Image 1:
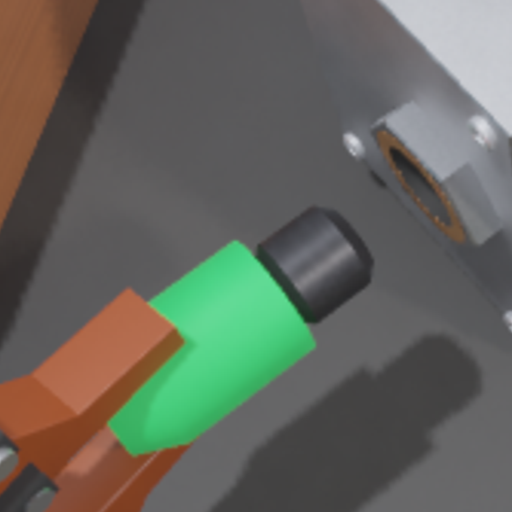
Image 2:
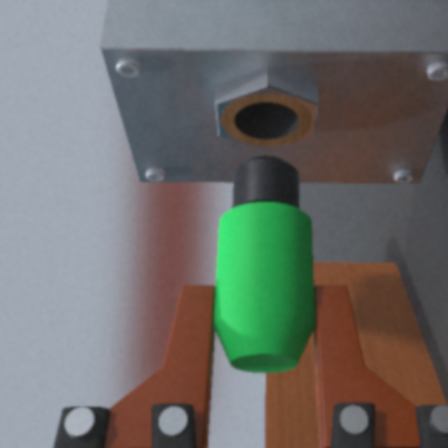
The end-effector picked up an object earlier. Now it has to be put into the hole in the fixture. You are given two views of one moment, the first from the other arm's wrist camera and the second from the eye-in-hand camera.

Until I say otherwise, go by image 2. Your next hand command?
It's lined up and straight, so slide it straight in.
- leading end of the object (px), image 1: (352, 236)
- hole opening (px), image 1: (420, 186)
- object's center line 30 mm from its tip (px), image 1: (181, 362)
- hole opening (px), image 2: (266, 121)
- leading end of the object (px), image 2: (266, 167)
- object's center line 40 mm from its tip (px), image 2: (264, 349)
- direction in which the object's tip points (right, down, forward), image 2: [-0.01, -0.82, 0.57]
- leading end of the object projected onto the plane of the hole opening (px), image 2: (266, 121)
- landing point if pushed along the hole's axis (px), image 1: (420, 186)
